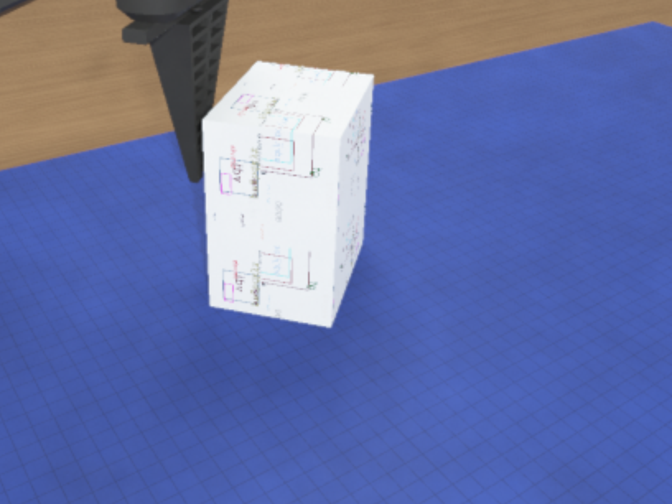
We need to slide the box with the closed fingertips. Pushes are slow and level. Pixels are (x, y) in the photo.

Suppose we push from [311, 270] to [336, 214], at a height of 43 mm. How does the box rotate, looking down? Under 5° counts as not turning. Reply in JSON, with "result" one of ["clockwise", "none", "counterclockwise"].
{"result": "counterclockwise"}
